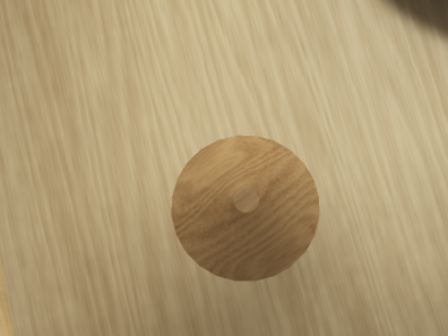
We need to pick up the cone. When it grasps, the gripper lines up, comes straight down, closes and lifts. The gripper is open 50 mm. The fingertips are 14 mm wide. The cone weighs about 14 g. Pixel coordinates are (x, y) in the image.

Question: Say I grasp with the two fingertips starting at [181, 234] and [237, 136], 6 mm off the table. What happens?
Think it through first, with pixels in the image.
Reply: Way in: clear.
The fingers overlap it by 7 mm from their tips.
They meet a corner or a slope.
That's too steep for friction to hold.
Answer: It slips out of the fingers as they lift.
